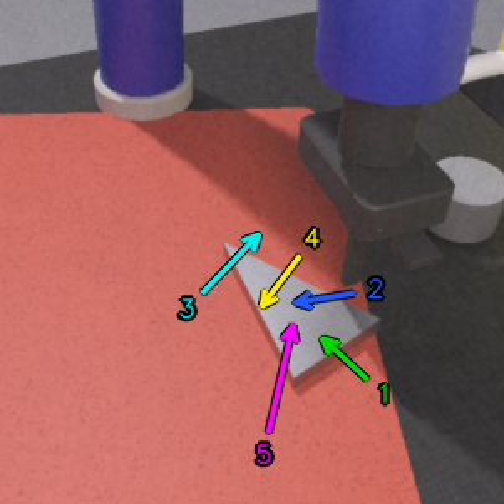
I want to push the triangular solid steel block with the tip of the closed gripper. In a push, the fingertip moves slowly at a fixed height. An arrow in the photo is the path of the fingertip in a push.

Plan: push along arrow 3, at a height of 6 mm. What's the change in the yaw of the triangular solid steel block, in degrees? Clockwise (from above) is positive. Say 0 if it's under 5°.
22
